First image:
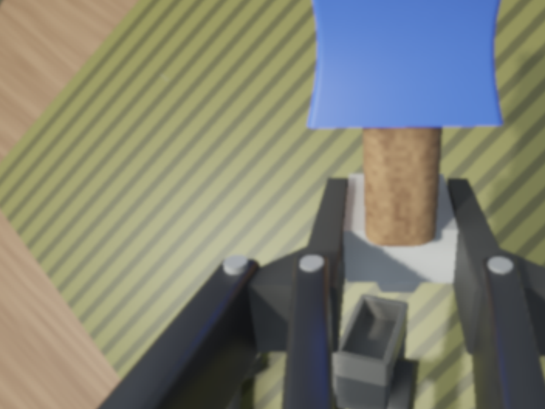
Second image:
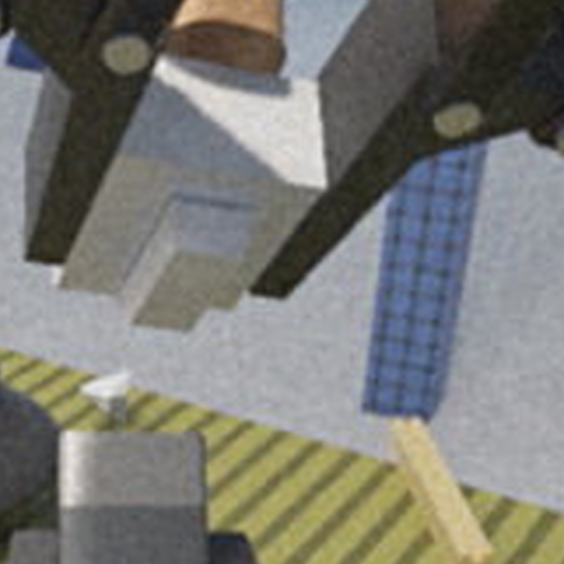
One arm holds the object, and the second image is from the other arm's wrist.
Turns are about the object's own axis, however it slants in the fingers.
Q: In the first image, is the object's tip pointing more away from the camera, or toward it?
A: away
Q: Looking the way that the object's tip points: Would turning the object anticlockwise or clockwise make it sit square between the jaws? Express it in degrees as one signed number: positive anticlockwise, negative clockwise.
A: 0
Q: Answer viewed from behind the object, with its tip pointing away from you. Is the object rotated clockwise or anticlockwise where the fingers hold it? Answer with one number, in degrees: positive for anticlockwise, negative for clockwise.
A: 0
